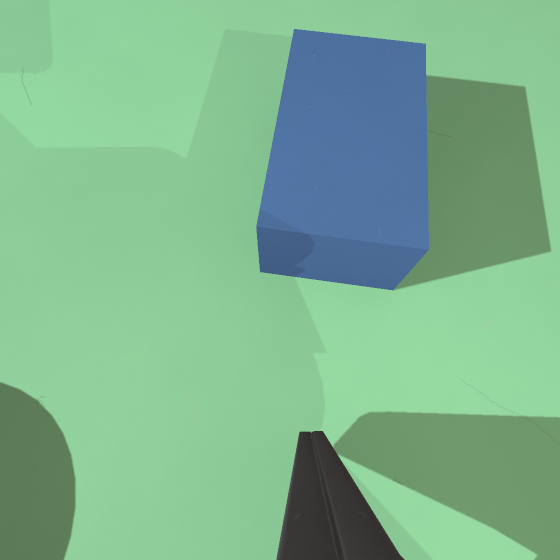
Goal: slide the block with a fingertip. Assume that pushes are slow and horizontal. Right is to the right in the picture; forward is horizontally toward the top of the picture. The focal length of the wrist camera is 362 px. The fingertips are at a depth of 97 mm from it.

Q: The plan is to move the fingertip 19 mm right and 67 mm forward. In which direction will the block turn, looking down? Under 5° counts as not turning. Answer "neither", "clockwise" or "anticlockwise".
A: anticlockwise
